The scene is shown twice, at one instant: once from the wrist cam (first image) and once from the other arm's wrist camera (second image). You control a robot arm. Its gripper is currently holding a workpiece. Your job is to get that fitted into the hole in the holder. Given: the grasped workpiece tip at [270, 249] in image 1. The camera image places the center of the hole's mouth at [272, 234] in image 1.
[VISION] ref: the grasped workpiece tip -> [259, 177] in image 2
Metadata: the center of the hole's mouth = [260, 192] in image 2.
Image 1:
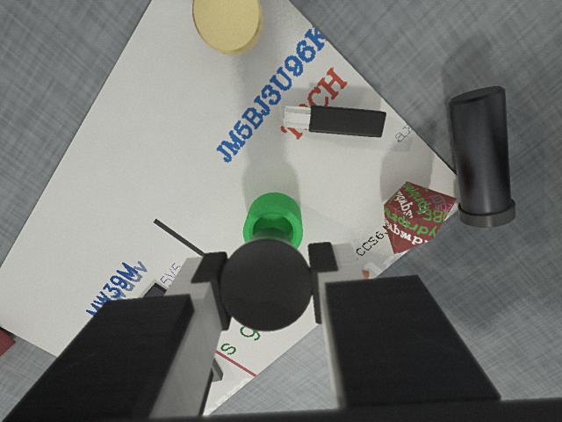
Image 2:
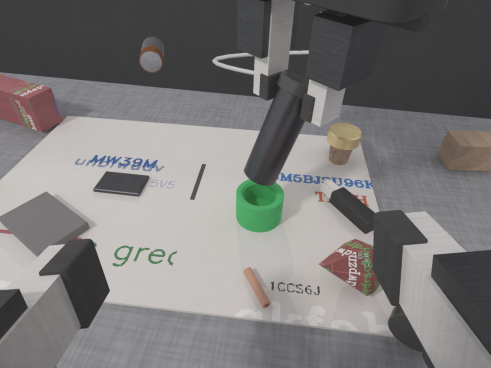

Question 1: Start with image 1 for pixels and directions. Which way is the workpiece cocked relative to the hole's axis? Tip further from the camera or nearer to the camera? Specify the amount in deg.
22° further
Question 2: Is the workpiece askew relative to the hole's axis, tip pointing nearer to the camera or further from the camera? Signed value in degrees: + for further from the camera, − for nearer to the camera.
22
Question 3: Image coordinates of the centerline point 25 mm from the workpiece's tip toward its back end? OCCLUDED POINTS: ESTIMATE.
[269, 257]
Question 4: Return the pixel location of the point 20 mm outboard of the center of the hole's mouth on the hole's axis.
[270, 250]
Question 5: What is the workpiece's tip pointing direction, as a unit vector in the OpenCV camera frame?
[-0.02, -0.02, 1.00]
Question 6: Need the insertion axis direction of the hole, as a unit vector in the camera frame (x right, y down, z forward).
[0.03, -0.39, 0.92]
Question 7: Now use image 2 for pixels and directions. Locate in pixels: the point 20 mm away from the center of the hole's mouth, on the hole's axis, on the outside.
[261, 172]
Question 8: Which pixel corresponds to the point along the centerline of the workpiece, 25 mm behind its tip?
[272, 148]
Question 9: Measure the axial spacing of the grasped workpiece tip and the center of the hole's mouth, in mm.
16.1
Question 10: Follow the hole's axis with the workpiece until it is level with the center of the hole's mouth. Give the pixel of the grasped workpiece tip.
[257, 193]
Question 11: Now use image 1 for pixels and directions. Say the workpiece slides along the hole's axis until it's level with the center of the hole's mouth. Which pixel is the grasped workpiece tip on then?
[272, 236]
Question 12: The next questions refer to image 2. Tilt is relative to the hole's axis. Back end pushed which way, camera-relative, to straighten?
Toward the camera.
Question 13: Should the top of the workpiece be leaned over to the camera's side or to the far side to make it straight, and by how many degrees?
To the camera's side, 12 degrees.
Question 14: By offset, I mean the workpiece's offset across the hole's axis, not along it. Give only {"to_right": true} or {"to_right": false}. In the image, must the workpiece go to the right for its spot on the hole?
{"to_right": true}
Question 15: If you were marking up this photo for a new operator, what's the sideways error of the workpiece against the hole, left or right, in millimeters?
Left, 1.7 mm
